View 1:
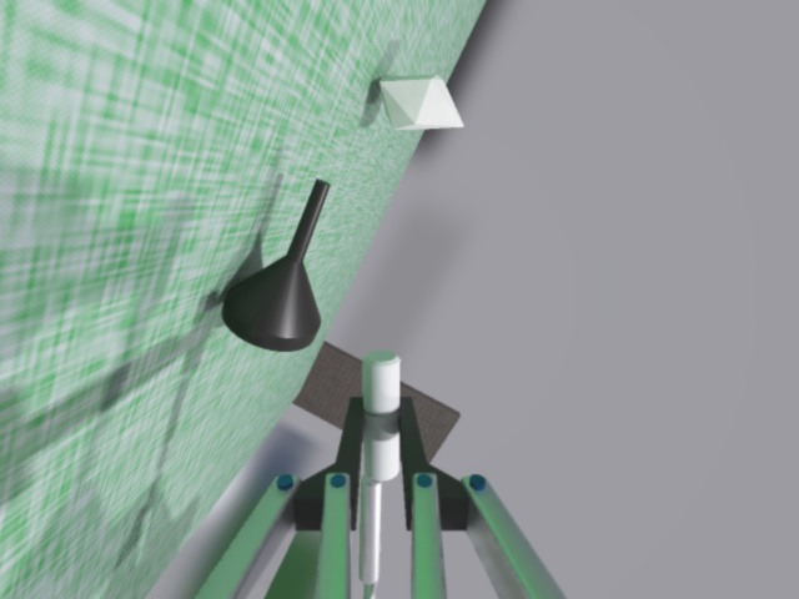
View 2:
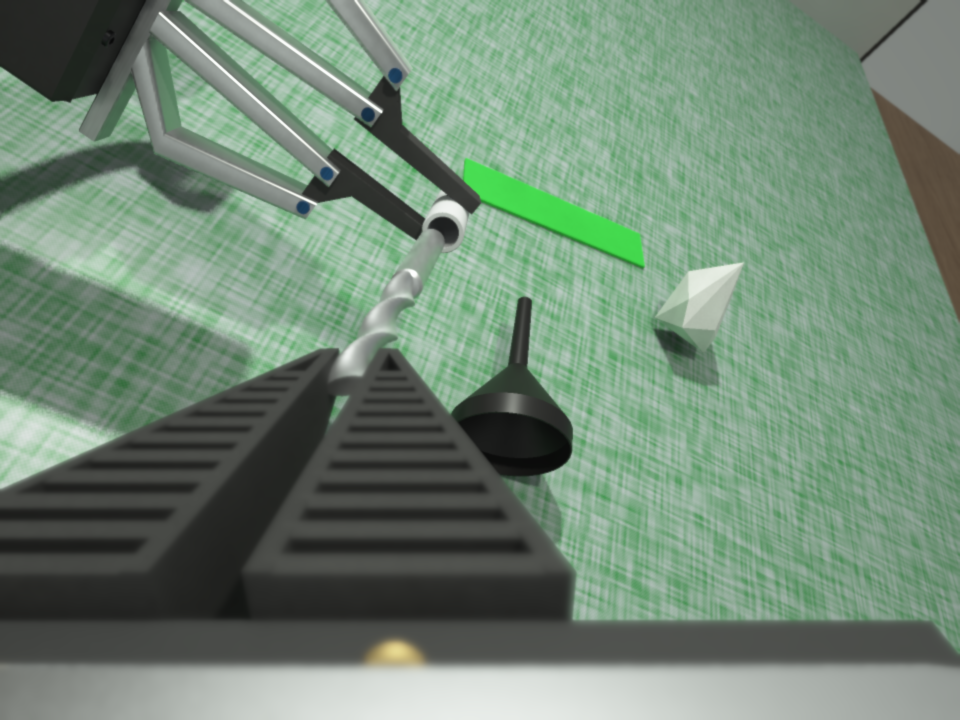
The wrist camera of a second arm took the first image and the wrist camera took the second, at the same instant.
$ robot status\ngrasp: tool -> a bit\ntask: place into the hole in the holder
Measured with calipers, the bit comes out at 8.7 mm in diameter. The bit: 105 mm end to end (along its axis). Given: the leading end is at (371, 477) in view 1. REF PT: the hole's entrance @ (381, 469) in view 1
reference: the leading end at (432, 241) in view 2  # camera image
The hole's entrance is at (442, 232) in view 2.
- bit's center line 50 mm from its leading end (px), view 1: (368, 582)
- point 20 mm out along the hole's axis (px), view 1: (381, 511)
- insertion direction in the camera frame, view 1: [0.00, -0.98, -0.20]
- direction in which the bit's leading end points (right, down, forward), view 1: [0.03, -0.99, -0.16]
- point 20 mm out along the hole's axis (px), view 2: (437, 248)
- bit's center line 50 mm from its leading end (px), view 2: (403, 289)
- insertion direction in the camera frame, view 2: [0.03, -0.42, 0.91]
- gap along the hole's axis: 2.7 mm
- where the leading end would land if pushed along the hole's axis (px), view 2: (432, 239)
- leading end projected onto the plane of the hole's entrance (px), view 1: (371, 471)
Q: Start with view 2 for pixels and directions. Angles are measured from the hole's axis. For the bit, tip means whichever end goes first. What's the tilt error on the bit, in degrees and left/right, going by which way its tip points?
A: 3° right
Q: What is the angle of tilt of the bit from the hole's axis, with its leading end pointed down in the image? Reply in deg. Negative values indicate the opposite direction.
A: 0
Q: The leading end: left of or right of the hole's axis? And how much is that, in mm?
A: left, 3.4 mm
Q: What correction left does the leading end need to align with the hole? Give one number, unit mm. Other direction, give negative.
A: -3.4
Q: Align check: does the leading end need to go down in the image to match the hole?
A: no
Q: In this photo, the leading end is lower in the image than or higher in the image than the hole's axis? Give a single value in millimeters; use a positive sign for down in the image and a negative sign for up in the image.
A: 2.3
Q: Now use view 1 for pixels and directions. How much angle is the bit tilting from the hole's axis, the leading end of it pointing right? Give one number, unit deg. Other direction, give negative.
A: 2
